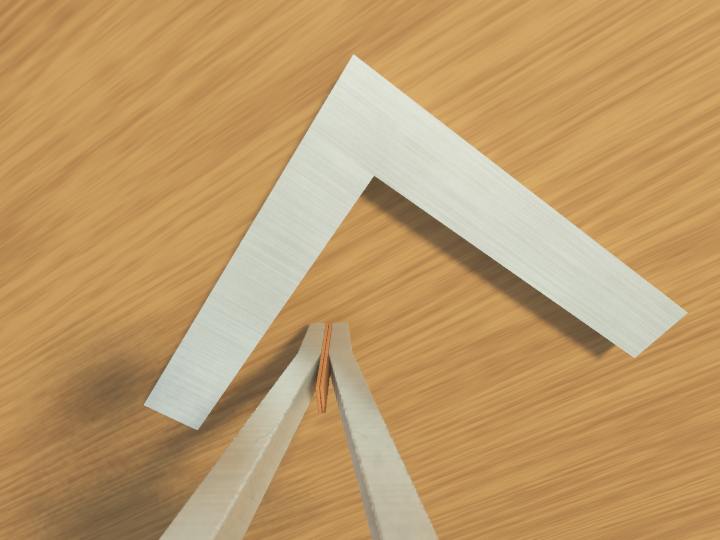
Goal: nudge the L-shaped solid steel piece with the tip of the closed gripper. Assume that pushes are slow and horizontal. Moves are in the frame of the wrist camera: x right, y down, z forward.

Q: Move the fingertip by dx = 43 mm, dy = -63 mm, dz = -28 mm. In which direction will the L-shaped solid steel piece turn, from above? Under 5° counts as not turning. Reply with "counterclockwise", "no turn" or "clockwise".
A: no turn

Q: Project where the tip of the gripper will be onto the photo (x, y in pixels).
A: [461, 144]

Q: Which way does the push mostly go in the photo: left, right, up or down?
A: up

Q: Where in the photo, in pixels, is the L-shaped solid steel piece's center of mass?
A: [381, 261]

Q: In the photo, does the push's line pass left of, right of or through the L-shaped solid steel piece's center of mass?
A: Through it

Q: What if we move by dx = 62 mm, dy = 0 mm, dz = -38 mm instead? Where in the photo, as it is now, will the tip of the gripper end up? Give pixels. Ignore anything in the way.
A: [536, 355]
